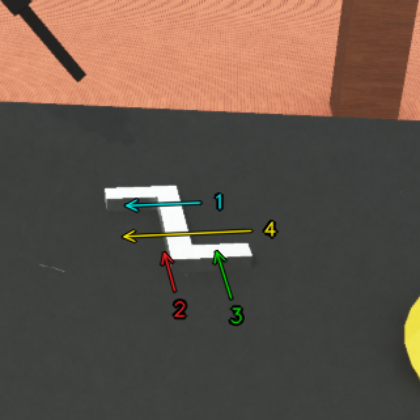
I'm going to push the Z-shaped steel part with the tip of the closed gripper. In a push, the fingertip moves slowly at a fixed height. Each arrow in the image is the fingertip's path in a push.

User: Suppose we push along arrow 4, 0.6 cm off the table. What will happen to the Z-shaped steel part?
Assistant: It slides, and turns clockwise by about 20° (seen from above).
